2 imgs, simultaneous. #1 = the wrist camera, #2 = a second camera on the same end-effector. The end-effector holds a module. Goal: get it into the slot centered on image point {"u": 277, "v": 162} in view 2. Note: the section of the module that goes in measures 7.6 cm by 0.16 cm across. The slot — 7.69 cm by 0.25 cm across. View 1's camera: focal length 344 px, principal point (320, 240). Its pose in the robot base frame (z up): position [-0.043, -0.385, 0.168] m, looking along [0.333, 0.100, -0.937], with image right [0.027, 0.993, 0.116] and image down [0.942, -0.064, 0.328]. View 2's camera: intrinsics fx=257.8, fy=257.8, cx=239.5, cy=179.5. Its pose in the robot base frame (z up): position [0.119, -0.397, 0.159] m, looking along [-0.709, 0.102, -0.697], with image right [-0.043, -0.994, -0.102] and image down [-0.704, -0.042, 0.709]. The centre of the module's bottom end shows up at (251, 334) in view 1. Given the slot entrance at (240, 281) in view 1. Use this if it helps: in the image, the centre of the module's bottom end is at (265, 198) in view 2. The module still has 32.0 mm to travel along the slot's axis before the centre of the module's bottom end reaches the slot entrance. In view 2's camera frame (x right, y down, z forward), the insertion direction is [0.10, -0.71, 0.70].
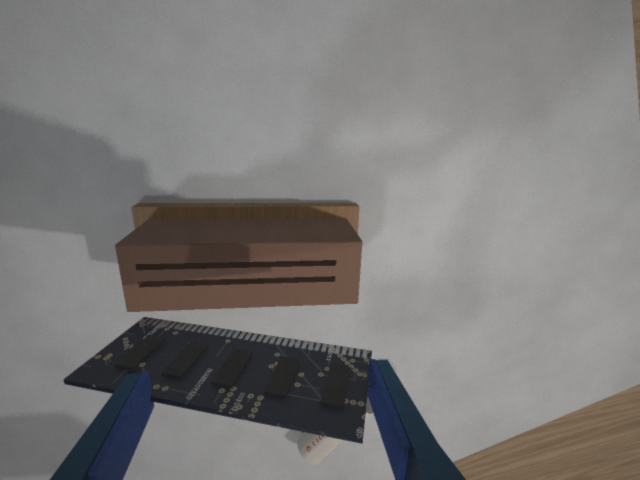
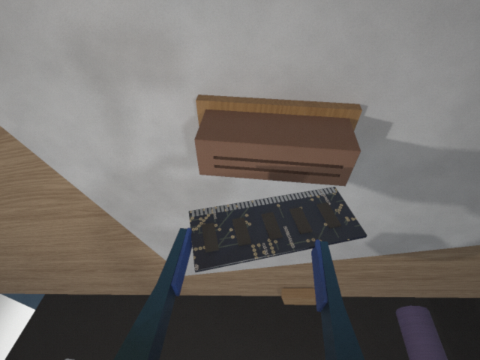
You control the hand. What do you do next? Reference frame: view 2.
Swing the module's tail end 18° to the left, pivoting on its leading end. Move the module 6.1 mm to the right and 3.5 mm further from the camera. Then push it straight in.
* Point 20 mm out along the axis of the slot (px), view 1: (234, 307)
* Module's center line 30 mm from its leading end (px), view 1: (201, 407)
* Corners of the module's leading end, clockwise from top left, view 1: (148, 317), (366, 349), (366, 353), (149, 321)
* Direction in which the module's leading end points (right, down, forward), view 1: [0.20, -0.32, 0.93]
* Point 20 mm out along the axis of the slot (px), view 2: (277, 186)
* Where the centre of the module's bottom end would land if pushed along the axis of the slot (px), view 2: (266, 157)
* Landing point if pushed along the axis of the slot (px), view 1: (256, 287)
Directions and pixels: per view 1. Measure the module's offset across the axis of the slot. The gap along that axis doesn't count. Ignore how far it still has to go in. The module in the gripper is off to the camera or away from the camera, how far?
Away from the camera, 1.7 mm.
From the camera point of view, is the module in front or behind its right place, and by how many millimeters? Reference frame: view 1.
Behind, 1.7 mm
